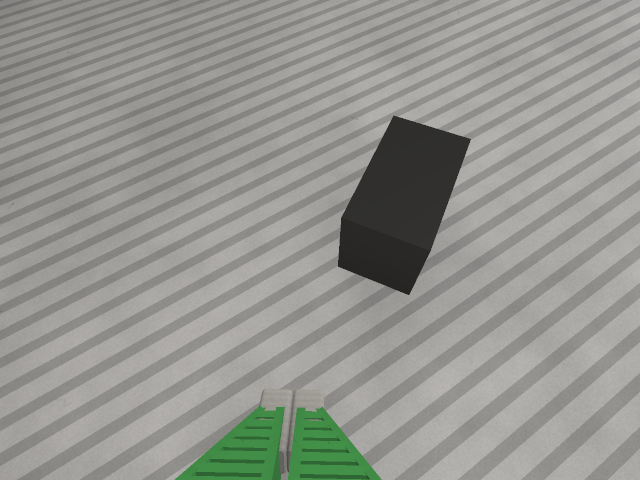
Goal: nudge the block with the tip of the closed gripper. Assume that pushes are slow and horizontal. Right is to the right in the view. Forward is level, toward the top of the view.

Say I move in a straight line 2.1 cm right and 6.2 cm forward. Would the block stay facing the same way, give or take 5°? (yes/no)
no

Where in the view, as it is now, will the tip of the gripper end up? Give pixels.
(350, 236)

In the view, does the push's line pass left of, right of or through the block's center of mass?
Left of it

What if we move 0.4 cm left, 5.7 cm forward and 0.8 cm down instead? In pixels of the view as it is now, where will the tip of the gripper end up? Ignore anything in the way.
(288, 255)
